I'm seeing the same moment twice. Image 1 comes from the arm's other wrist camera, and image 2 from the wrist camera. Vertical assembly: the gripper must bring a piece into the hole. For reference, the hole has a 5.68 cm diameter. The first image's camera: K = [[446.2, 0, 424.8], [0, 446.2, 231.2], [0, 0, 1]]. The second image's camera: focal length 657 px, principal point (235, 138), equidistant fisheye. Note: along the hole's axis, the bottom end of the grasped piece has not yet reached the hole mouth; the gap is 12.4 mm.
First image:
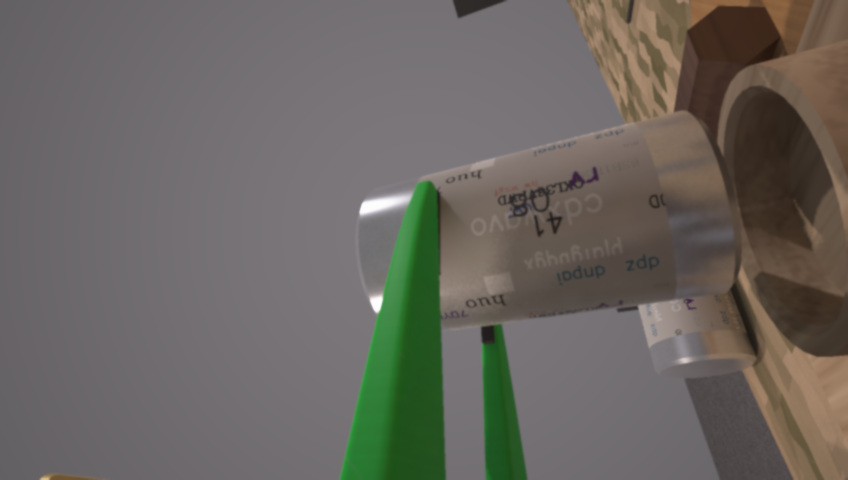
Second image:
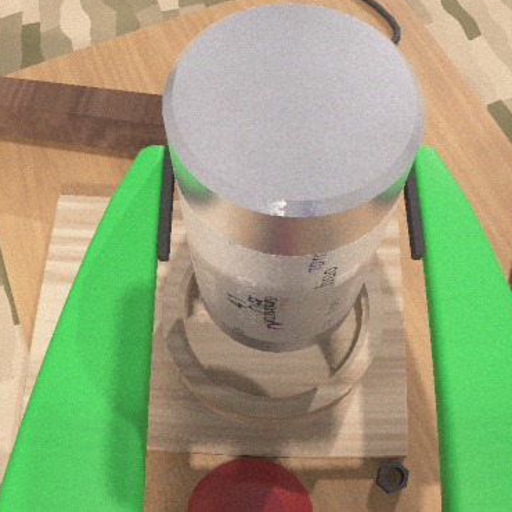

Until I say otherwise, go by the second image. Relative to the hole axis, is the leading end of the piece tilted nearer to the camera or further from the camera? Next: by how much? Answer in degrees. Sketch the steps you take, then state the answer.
If it were straight, the piece would be seen about 21° from end-on
It's seen about 21° from end-on
Its back end leans 21 - 21 = 0°
=> 0°
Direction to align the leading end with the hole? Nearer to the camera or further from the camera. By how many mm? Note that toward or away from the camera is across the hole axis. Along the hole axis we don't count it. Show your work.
The second image: leading end at (278, 276), hole at (273, 307)
The first image: leading end at (706, 200), hole at (770, 210)
Let g be the gap along the axis, d the offset away from the second image's camera, and s the offset to the right in the second image
s ≈ 0.6 mm
In the second image it looks 9.3 mm out along the axis: 0.32 g + 0.95 d = 9.3
In the first image it looks 12.3 mm out along the axis: 0.95 g + 0.13 d - 0.29 s = 12.3
Solving: g = 12.4 mm, d = 5.6 mm
=> 5.6 mm nearer
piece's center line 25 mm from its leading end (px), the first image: (604, 220)
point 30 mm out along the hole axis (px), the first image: (638, 233)
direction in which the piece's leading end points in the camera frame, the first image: [0.93, -0.20, -0.32]
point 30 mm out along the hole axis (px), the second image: (276, 272)
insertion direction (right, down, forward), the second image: [0.02, 0.55, 0.84]
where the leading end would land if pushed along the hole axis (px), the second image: (276, 290)
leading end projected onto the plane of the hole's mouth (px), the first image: (762, 189)
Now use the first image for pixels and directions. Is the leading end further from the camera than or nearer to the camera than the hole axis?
further
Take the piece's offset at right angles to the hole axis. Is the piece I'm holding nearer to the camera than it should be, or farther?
It's farther than it should be.
